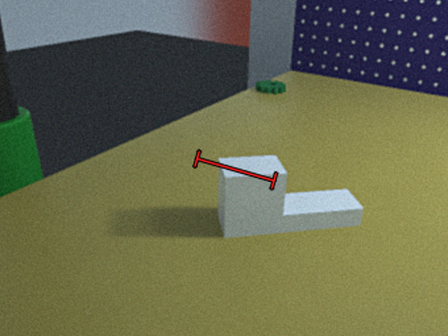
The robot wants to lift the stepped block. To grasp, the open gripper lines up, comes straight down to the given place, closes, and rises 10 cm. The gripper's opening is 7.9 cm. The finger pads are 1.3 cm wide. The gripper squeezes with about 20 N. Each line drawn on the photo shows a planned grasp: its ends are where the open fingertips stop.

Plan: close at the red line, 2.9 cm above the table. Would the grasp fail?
Yes
